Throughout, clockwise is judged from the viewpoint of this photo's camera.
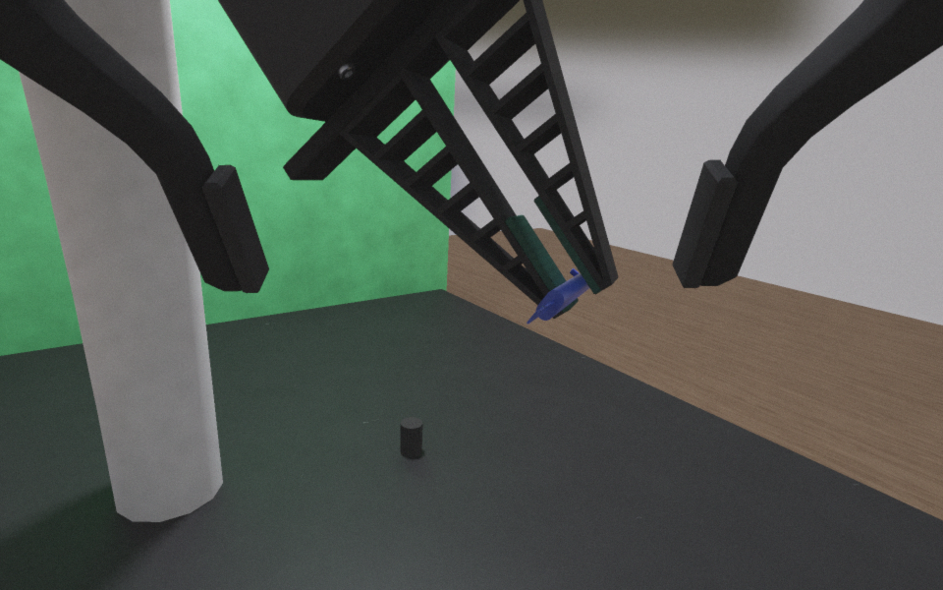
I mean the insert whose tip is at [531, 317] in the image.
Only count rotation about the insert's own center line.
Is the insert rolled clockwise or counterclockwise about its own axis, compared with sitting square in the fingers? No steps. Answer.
counterclockwise
